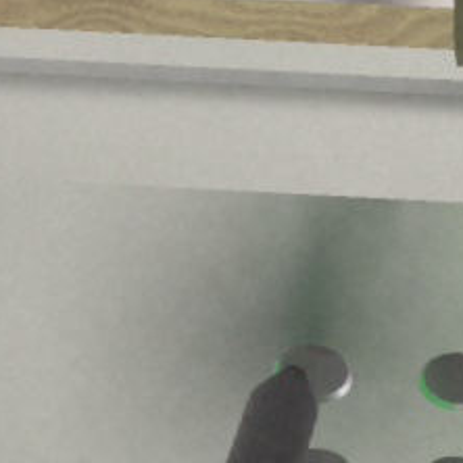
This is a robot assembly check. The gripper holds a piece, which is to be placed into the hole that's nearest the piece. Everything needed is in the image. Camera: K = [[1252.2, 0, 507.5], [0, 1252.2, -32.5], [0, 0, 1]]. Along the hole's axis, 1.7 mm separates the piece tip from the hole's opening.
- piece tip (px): (293, 375)
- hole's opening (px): (312, 374)
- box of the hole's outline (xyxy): [277, 348, 347, 399]
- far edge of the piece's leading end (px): (290, 384)
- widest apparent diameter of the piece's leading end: 27 px
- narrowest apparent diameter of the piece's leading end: 20 px
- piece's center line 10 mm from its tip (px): (268, 454)
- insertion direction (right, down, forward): [0.05, -0.47, 0.88]
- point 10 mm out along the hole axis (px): (293, 453)
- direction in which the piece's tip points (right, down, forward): [0.08, -0.45, 0.89]
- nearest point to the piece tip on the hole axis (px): (309, 386)
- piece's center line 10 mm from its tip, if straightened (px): (272, 456)
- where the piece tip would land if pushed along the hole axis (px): (296, 362)
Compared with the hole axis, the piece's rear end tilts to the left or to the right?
left
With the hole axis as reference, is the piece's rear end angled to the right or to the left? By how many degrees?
left, 2°
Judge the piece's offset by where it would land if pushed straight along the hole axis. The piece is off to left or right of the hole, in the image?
Left
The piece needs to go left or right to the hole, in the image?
Right
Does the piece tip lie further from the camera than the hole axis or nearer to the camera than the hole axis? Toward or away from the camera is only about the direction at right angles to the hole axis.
nearer
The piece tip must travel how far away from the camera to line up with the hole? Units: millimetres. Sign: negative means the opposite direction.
+1.1
